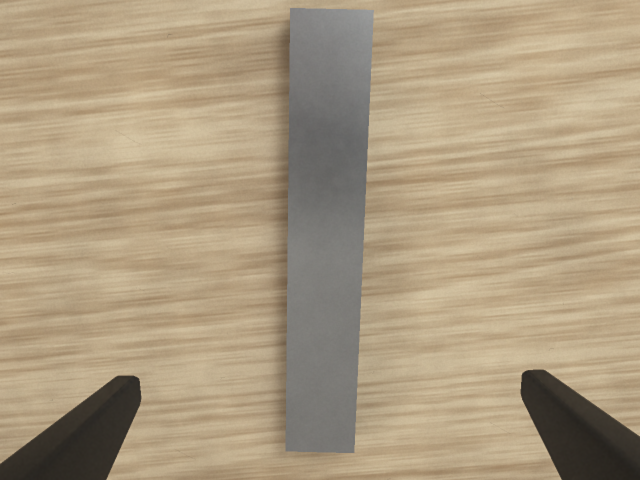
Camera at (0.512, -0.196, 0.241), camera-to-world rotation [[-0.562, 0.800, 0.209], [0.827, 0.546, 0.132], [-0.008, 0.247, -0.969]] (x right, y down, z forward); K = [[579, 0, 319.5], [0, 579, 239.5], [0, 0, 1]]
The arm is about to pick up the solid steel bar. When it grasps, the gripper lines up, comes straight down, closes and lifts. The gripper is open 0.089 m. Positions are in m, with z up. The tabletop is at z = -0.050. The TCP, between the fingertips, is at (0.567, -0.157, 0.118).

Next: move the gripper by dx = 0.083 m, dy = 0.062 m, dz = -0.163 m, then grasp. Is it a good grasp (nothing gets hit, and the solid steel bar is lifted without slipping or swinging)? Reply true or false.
false

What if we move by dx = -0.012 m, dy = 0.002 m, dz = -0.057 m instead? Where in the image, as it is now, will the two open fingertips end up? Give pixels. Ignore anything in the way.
(218, 278) and (492, 273)

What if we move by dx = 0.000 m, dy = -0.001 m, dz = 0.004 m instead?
(132, 395) and (523, 389)

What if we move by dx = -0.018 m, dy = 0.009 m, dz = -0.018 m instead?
(225, 322) and (569, 317)

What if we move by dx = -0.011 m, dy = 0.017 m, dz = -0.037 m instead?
(248, 329) and (549, 324)
